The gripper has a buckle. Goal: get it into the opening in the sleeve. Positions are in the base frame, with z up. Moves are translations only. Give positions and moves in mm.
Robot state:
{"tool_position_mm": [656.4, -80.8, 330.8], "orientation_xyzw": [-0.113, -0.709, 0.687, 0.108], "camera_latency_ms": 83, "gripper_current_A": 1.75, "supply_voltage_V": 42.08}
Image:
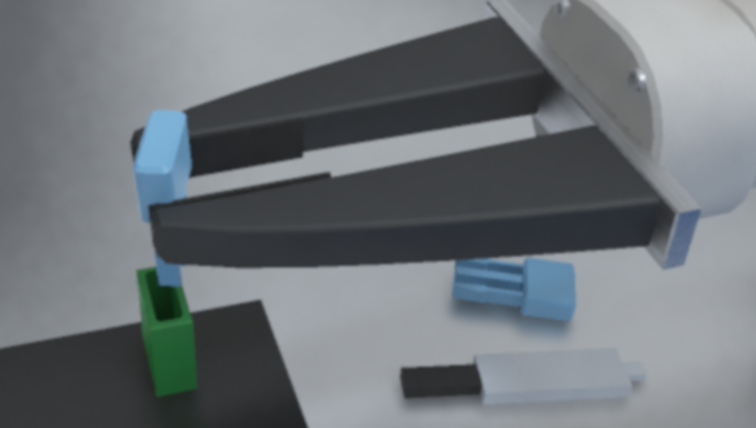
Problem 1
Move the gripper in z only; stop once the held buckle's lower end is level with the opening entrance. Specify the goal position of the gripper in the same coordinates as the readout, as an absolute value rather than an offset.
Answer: [656.4, -80.8, 318.6]
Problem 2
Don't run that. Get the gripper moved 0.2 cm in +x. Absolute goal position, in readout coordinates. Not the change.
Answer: [658.4, -80.8, 330.8]
